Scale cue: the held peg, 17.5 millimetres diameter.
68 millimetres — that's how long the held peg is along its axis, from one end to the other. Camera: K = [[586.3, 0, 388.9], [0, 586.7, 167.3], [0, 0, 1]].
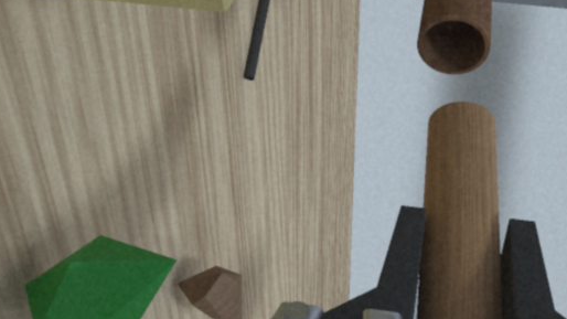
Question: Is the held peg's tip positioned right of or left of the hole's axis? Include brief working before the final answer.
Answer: Tip at x=461, y=125, hole at x=453, y=47
Gap along the axis ≈ 24.1 mm
Pushed straight in, it lands at x=466, y=66
Its miss has a component of 14.4 px right
Scale that way ≈ 3.54 px/mm
Offset = 14.4 / 3.54 = 4.1 mm
So: right
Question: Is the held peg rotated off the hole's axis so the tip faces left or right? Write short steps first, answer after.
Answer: Tip at x=461, y=125
50 mm back along its center line: x=459, y=301
If it were straight, that would be at x=448, y=296
The difference has a component of 11.8 px right
At about 4.86 px/mm, that's 11.8 / 4.86 = 2.4 mm
Its tail end leans asin(2.4 / 50) = 3° that way, so its tip points left
So: left
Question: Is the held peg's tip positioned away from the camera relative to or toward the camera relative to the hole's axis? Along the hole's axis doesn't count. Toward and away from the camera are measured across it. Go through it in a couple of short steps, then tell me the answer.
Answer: Tip at x=461, y=125, hole at x=453, y=47
Gap along the axis ≈ 24.1 mm
Pushed straight in, it lands at x=466, y=66
Its miss has a component of 18.3 px away from the camera
Scale that way ≈ 2.82 px/mm
Offset = 18.3 / 2.82 = 6.5 mm
So: away
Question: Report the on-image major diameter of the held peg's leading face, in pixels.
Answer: 67 px
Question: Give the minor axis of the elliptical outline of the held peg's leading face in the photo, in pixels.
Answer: 46 px
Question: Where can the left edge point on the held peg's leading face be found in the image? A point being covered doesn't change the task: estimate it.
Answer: x=428, y=123
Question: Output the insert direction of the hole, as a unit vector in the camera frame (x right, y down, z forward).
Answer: [0.13, -0.75, 0.65]
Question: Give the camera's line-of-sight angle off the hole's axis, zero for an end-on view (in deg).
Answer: 37 degrees
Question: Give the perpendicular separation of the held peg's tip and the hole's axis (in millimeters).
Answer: 7.7 mm
